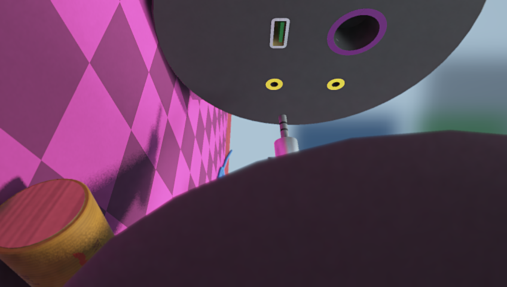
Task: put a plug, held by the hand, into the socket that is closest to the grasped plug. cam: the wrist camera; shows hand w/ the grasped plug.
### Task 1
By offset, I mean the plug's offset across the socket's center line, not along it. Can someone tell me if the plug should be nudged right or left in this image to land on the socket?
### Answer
It should be nudged left.

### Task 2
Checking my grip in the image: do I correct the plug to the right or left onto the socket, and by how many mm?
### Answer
Left, 3.0 mm

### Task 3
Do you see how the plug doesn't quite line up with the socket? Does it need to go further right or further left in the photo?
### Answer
It needs to go further left.

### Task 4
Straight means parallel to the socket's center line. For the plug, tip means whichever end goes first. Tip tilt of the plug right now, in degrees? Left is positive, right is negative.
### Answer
+3°

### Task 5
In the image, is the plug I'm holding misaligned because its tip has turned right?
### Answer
No

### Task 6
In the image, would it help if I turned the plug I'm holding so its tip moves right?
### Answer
Yes

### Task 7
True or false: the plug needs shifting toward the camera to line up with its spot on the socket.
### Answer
False

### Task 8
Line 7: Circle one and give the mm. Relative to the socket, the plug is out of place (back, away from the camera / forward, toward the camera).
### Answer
Forward, toward the camera, 1.7 mm
